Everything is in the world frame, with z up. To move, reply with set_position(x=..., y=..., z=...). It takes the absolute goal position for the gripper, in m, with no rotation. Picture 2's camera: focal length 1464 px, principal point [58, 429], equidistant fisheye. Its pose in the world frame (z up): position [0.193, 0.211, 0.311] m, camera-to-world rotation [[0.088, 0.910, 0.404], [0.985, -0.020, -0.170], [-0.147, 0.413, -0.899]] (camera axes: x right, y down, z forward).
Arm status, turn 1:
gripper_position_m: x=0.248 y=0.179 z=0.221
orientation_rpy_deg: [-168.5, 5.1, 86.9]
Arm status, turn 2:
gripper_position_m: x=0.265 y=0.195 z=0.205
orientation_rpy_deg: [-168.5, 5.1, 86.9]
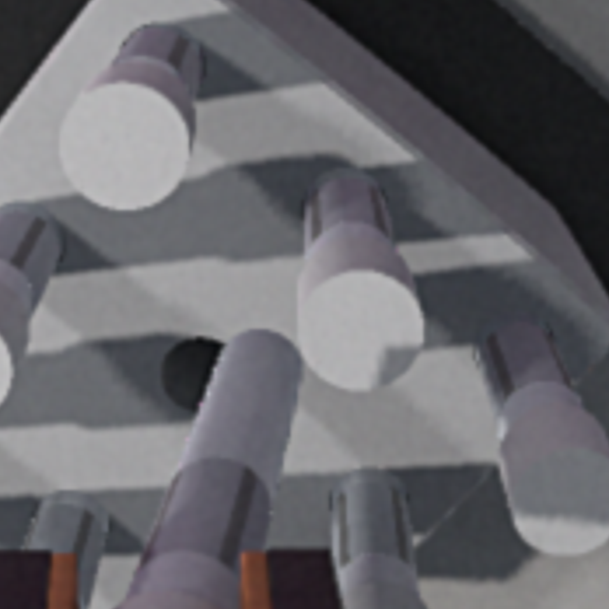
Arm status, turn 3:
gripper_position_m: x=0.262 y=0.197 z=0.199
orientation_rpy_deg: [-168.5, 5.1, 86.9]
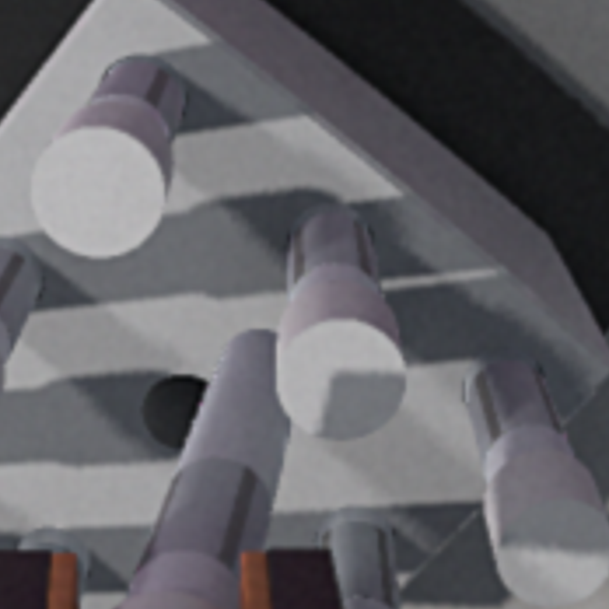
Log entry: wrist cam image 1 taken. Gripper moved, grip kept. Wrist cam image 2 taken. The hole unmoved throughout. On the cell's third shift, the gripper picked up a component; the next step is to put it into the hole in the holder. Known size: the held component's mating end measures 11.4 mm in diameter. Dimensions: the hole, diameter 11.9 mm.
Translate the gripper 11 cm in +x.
set_position(x=0.372, y=0.197, z=0.199)
